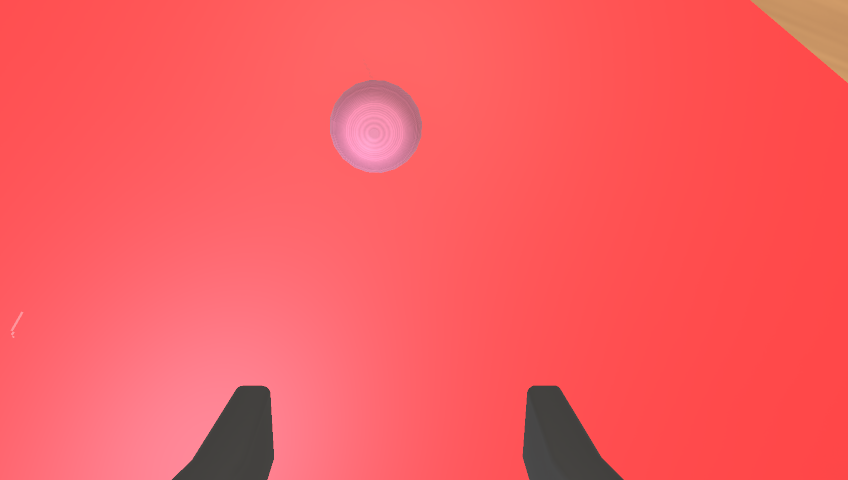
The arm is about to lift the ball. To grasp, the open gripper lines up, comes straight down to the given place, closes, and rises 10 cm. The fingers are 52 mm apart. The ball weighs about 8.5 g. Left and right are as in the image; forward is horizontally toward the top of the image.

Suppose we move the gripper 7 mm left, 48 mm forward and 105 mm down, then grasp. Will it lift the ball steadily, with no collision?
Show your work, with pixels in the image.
Open fingertips: [299, 123] and [454, 125]
Their height above the table: 9 mm
Way in: clear.
The fingers overlap it by 21 mm from their tips.
Width at the pads: 29 mm
Once gripped, the pads press on it head-on.
Weight: about 8.5 g
Center of mass: [376, 126], 0 mm horizontally from the middle of where it's gripped
The pads can hold that.
Answer: Yes.

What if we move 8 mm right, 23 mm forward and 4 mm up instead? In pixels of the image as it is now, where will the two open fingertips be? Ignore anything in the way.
[304, 332] and [577, 332]

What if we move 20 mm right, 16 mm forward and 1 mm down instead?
[371, 350] and [627, 350]
